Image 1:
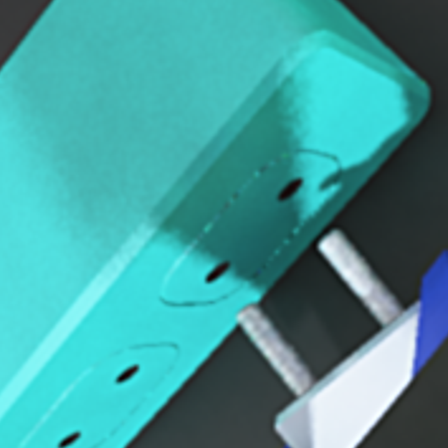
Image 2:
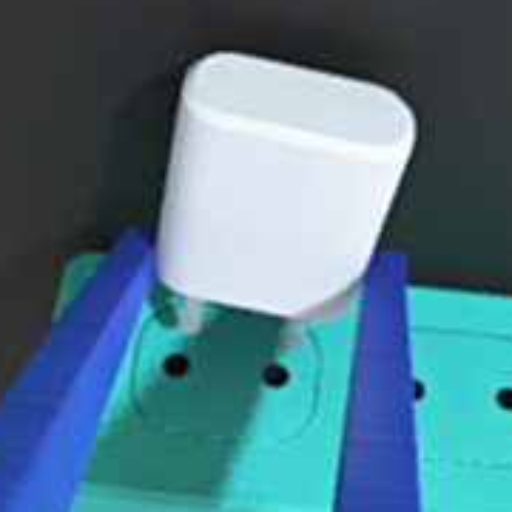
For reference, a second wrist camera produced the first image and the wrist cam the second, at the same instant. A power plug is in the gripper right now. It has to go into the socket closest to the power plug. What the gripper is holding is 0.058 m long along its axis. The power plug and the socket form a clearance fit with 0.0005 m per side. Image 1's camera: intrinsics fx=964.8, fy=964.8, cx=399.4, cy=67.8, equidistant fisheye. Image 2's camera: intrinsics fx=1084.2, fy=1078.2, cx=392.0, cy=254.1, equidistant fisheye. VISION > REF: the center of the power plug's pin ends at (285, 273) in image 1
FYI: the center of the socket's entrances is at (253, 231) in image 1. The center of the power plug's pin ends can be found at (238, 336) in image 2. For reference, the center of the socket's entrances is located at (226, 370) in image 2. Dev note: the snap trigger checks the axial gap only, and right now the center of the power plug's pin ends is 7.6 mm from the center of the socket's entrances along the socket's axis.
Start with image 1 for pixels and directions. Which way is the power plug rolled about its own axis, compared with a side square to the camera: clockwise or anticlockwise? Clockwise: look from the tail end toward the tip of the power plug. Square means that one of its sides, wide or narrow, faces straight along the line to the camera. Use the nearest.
anticlockwise

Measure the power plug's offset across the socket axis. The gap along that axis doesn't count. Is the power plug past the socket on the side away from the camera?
Yes

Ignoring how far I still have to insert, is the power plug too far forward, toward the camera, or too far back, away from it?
It's too far back.

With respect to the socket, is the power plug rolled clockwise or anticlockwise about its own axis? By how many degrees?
2° clockwise

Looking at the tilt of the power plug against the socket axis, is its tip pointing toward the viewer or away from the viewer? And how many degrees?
10° toward
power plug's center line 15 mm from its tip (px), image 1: (342, 344)
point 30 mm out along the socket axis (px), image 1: (374, 367)
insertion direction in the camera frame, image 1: [-0.66, -0.63, 0.39]
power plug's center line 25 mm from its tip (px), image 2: (261, 248)
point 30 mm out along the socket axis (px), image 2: (229, 288)
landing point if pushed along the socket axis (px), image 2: (237, 355)
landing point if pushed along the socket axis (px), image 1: (256, 240)

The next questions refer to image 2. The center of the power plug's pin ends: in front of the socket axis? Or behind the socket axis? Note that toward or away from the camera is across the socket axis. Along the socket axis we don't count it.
behind

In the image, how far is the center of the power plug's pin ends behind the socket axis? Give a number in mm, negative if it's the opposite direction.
3
